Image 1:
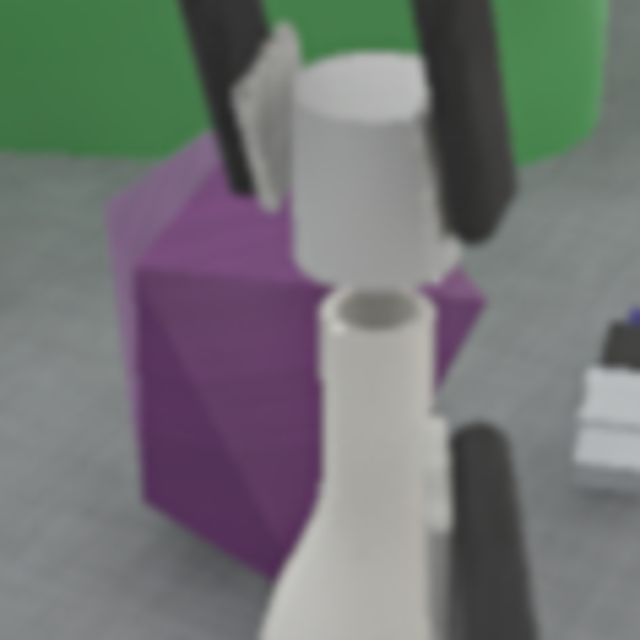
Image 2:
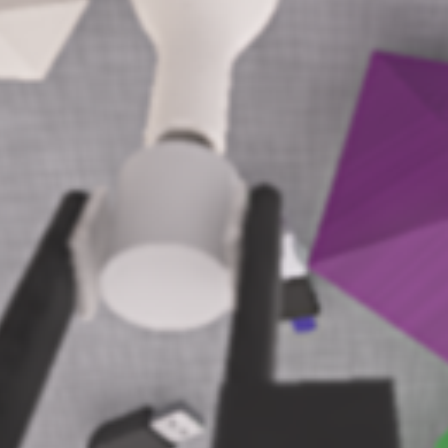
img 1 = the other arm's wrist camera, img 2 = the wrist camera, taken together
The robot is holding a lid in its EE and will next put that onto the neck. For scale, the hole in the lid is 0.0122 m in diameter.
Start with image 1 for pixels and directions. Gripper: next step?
It's lined up and straight, so slide it straight on.
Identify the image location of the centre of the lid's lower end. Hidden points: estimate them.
[376, 254]
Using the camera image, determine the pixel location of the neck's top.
[376, 308]
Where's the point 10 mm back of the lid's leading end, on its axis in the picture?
[376, 163]
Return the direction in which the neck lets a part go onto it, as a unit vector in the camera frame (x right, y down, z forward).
[-0.01, 0.88, 0.48]
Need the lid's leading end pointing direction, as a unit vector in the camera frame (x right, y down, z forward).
[-0.01, 0.88, 0.48]
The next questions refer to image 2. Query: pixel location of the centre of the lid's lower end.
[179, 184]
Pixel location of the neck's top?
[183, 152]
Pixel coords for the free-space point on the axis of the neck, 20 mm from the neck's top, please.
[170, 260]
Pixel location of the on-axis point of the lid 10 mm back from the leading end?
[173, 238]
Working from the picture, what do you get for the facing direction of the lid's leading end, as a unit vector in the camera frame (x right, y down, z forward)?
[-0.03, -0.65, 0.76]
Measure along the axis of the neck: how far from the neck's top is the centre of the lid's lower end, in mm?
6.3 mm
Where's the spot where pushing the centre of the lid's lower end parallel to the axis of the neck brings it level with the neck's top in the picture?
[183, 152]
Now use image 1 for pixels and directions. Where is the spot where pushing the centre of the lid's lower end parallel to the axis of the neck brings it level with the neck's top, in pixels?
[376, 308]
